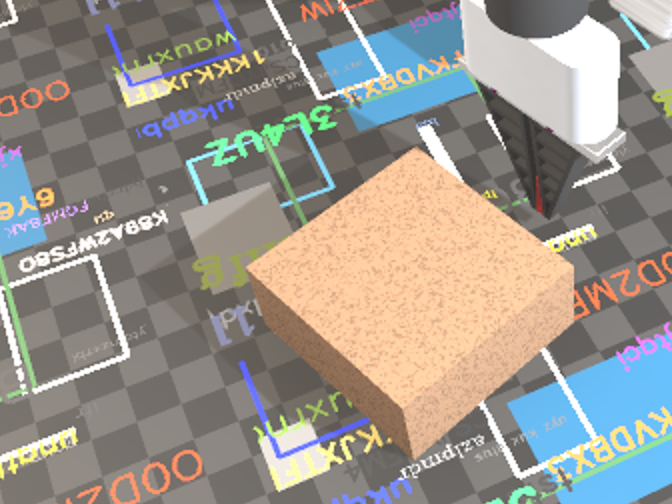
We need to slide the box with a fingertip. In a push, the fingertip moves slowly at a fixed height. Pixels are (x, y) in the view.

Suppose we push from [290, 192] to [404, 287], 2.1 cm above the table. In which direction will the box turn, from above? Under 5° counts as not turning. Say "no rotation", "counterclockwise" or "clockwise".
no rotation
